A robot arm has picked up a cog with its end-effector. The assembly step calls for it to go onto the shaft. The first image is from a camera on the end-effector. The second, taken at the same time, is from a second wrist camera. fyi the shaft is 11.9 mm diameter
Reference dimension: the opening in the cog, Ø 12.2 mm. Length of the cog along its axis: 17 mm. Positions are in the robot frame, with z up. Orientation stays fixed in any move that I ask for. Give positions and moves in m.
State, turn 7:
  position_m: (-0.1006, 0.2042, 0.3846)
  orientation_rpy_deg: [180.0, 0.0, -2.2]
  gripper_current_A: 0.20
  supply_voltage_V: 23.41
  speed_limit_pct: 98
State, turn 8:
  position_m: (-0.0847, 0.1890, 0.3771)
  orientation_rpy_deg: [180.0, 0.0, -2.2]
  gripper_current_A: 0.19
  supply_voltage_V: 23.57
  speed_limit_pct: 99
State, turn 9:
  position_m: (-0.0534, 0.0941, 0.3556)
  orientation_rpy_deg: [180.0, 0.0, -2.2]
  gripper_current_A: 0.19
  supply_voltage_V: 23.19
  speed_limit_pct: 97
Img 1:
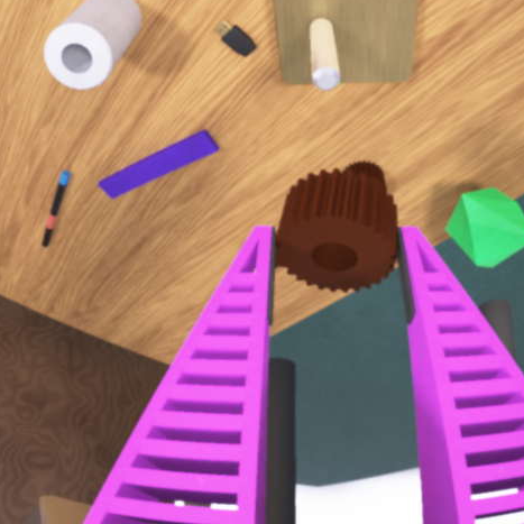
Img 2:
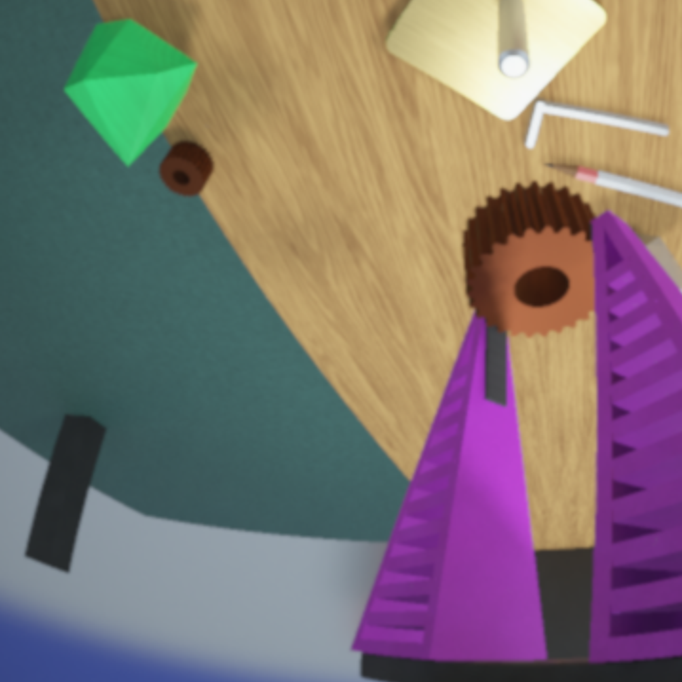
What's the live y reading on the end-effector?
0.0941

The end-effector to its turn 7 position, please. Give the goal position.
(-0.1006, 0.2042, 0.3846)

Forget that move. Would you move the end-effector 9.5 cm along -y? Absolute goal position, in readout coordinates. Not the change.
(-0.0534, -0.0009, 0.3556)

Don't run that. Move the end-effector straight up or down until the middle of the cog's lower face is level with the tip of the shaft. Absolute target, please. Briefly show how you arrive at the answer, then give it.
Now at (-0.0534, 0.0941, 0.3556)
Move by (0.0000, 0.0000, -0.0810)
x: -0.0534 + 0.0000 = -0.0534
y: 0.0941 + 0.0000 = 0.0941
z: 0.3556 - 0.0810 = 0.2746
=> (-0.0534, 0.0941, 0.2746)
